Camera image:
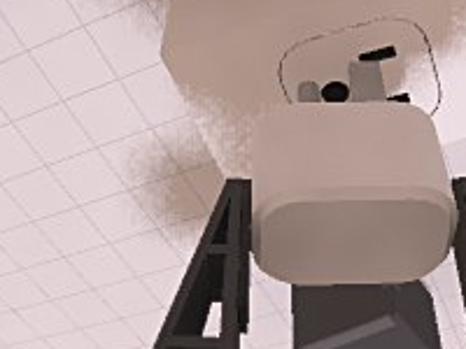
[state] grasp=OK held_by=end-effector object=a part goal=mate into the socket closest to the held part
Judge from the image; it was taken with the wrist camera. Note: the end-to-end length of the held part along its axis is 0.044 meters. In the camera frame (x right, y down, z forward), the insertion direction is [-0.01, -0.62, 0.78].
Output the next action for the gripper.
Twist the part 19 deg counterclockwise, as seen from its back end. Shift the part 5.4 mm right and 2.3 mm away from the camera. Then push it straight in.

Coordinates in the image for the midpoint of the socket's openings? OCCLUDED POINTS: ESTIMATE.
[361, 85]

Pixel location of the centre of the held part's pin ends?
[336, 88]

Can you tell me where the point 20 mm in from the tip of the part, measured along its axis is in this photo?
[344, 151]

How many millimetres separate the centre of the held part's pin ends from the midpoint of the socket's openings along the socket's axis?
2.9 mm

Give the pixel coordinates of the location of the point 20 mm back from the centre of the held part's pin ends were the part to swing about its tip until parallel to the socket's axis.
[344, 151]

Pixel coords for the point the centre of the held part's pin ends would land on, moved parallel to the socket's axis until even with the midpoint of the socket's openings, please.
[335, 80]
